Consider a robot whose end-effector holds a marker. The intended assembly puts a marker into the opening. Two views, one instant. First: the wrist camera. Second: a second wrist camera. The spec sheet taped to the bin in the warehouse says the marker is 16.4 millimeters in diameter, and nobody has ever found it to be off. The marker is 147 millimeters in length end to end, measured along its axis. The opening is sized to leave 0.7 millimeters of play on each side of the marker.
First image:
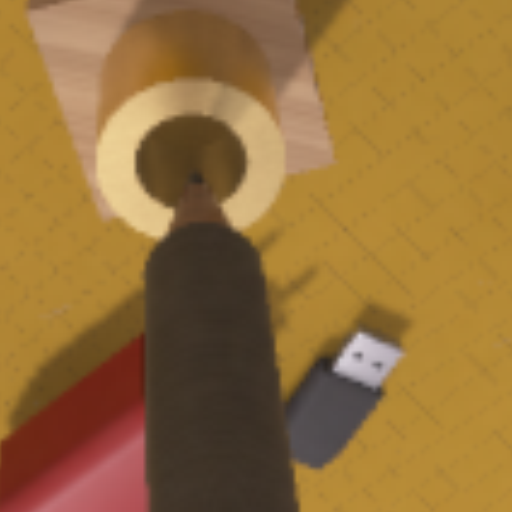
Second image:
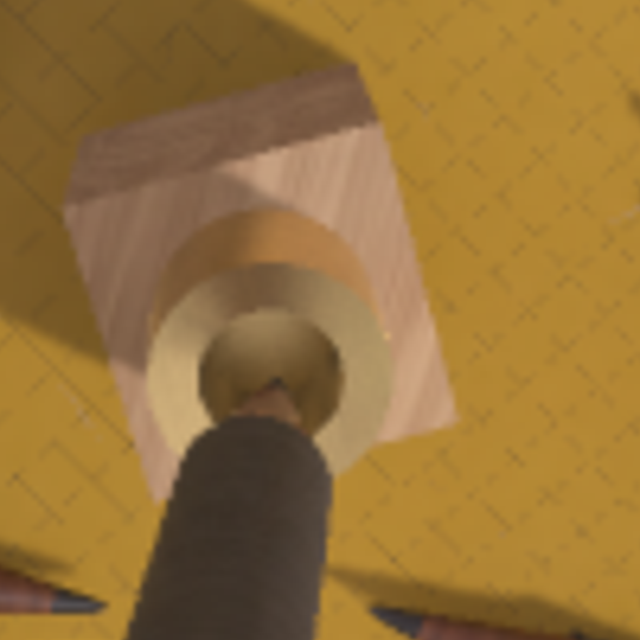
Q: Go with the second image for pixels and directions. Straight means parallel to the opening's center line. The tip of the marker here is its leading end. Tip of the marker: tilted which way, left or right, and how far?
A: 6° to the right
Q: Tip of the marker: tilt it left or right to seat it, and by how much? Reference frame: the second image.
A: Left by 6°
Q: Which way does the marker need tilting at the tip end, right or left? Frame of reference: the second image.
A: Left
